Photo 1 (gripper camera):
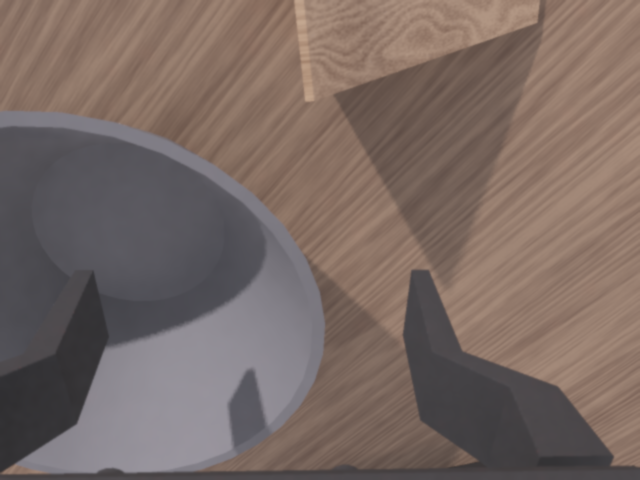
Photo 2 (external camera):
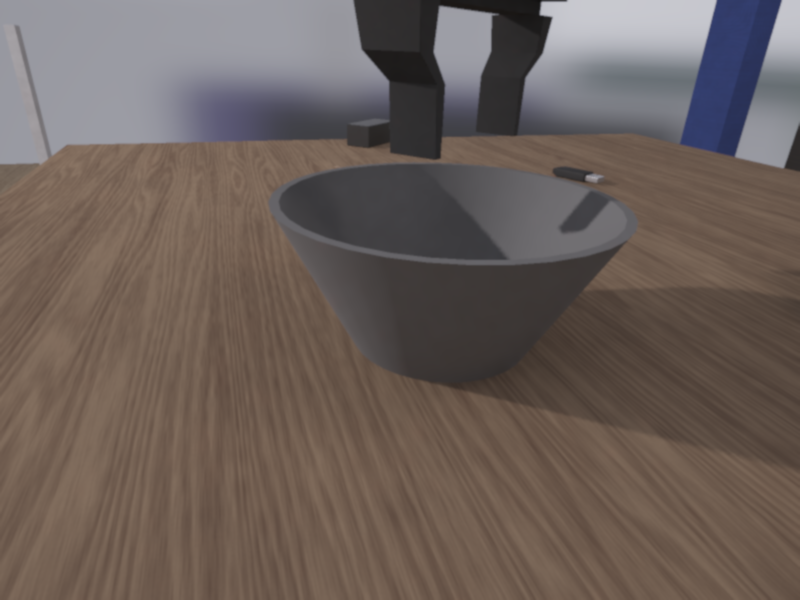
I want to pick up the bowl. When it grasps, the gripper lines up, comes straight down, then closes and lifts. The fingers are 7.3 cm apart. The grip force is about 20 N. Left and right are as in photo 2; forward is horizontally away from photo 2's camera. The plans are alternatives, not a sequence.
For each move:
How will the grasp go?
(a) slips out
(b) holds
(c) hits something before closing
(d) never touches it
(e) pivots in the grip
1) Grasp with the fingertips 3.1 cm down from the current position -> e
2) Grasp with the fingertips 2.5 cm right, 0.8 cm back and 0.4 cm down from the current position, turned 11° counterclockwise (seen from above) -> d
